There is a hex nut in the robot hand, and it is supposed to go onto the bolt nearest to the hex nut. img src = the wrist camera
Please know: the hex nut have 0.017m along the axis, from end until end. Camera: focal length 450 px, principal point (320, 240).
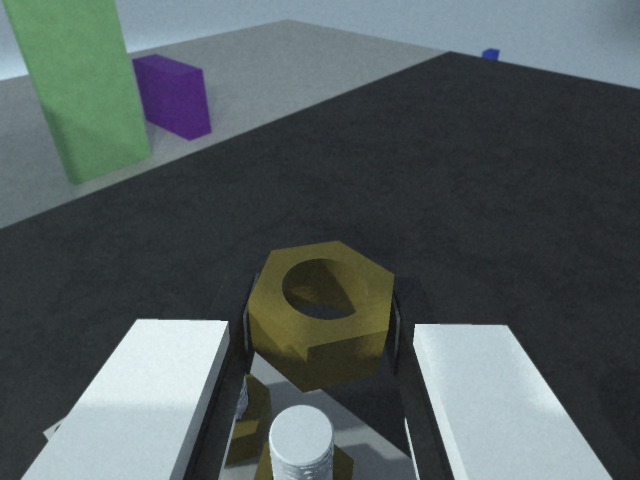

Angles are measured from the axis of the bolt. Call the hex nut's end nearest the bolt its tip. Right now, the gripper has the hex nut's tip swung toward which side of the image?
Left
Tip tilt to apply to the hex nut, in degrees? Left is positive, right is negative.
-4°
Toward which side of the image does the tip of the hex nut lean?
Left
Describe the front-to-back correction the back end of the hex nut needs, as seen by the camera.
Leaning away from the camera
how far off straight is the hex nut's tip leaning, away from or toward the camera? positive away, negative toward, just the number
+2°
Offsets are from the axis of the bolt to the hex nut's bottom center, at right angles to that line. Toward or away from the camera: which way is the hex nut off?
Away from the camera
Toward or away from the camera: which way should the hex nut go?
Toward the camera
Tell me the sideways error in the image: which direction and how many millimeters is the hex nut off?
Right, 5.2 mm
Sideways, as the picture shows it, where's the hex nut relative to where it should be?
Too far right
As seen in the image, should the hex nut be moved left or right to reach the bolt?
Left
